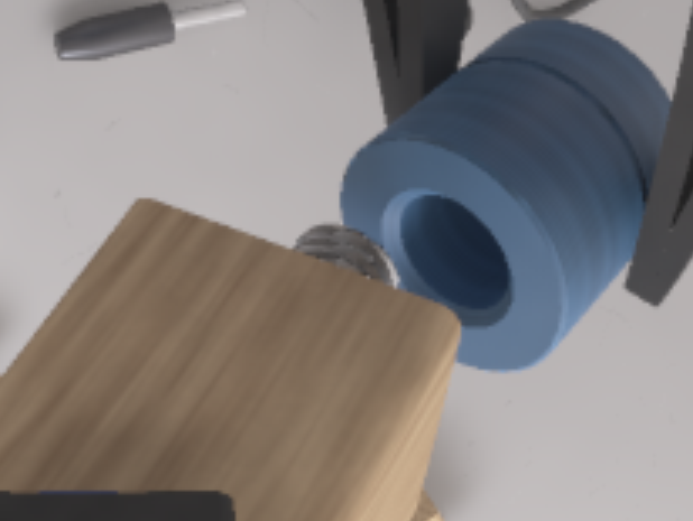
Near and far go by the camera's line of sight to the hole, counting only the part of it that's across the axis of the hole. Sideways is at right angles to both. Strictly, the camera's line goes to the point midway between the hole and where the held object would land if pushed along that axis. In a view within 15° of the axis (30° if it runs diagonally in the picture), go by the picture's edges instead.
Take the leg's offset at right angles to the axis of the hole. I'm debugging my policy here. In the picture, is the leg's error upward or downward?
Upward
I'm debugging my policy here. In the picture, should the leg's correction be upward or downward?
Downward
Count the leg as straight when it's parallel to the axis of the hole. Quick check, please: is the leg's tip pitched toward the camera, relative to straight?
No
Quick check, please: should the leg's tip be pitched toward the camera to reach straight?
Yes
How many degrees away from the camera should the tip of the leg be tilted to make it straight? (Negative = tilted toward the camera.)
-8.5°
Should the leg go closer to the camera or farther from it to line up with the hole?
Closer
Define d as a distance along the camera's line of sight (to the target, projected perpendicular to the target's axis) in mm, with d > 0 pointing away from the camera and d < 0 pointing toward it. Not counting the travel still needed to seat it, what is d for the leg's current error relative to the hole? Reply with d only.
5.2
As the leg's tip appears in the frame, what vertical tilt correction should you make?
Tip tilted down
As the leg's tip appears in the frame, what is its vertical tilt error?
Tip tilted up
